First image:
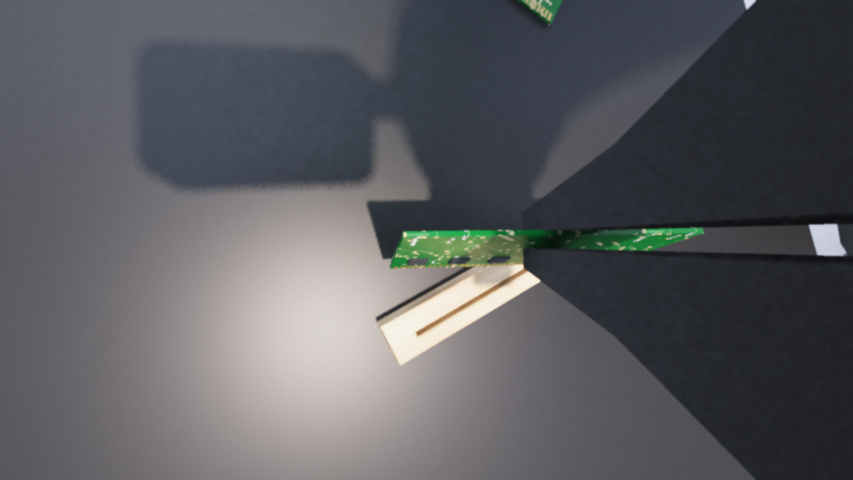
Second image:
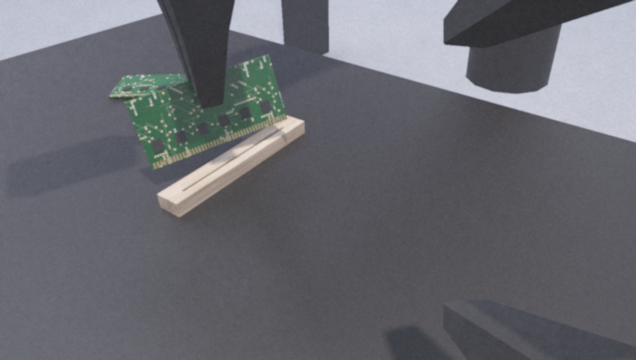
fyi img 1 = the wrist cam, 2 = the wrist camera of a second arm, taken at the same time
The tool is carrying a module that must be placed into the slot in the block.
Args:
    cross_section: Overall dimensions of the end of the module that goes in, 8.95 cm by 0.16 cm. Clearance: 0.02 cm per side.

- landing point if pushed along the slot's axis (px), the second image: (224, 153)
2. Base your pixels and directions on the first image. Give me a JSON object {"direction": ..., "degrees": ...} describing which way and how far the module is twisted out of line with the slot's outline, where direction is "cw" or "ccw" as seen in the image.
{"direction": "cw", "degrees": 27}
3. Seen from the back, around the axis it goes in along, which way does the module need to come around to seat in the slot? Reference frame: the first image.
Counterclockwise
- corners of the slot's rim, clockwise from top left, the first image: (419, 330), (593, 228), (595, 232), (422, 334)
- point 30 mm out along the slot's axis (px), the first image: (559, 285)
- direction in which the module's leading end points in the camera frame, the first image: [-0.17, 0.26, 0.95]
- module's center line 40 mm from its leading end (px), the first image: (559, 234)
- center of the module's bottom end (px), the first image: (508, 263)
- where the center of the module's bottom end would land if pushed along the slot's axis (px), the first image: (499, 262)
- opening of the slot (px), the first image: (513, 277)
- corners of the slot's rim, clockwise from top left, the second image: (183, 188), (280, 127), (282, 128), (186, 189)
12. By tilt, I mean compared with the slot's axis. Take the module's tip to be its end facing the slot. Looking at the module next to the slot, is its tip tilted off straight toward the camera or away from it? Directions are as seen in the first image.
Its tip is tilted off away from the camera.
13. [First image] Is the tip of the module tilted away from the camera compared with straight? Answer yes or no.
yes
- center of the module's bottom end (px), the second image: (222, 143)
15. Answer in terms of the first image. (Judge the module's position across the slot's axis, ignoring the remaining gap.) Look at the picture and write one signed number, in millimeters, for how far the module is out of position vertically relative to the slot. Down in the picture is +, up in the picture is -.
-5 mm
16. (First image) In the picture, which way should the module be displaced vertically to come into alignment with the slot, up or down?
Down
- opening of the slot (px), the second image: (237, 155)
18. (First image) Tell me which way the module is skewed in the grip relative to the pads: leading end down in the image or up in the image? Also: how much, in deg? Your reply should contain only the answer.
down, 15°
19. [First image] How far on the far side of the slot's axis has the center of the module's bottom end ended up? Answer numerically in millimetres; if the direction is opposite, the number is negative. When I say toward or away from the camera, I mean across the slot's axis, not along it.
-7
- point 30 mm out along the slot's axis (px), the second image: (231, 112)
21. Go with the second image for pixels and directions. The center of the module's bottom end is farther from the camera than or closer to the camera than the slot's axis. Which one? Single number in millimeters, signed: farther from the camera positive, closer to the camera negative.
4
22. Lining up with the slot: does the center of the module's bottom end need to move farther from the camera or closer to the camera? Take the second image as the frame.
closer
